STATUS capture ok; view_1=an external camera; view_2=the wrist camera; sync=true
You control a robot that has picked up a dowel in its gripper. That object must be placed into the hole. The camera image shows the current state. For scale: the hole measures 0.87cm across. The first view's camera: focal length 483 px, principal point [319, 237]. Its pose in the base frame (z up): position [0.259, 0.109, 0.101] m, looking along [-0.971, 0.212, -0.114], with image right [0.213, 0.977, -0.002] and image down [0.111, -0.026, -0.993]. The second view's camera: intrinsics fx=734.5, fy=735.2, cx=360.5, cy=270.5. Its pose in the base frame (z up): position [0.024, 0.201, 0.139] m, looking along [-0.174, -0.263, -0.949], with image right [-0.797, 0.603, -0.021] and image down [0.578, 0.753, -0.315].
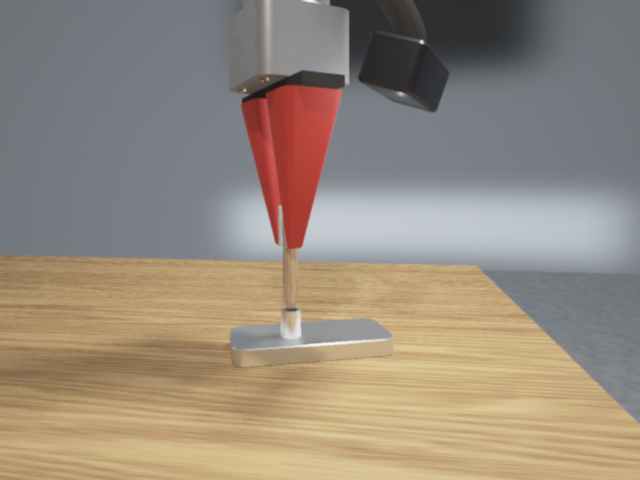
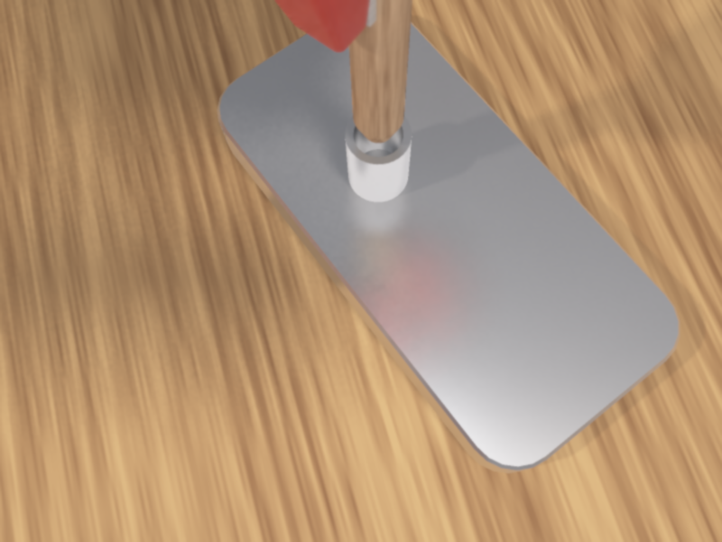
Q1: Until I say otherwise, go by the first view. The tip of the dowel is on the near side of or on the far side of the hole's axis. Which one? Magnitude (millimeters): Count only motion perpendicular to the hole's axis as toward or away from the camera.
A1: 0 mm
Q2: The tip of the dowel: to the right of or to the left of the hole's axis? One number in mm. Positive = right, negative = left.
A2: 0
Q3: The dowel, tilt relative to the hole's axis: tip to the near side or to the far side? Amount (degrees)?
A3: 0°
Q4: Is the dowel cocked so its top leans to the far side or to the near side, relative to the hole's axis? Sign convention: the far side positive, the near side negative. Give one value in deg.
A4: 0
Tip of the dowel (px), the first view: [290, 307]
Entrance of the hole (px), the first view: [290, 309]
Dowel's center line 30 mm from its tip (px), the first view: [290, 256]
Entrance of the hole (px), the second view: [378, 134]
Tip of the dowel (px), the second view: [378, 130]
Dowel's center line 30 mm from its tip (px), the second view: [379, 17]
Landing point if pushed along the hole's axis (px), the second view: [378, 134]
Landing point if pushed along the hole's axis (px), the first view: [290, 309]
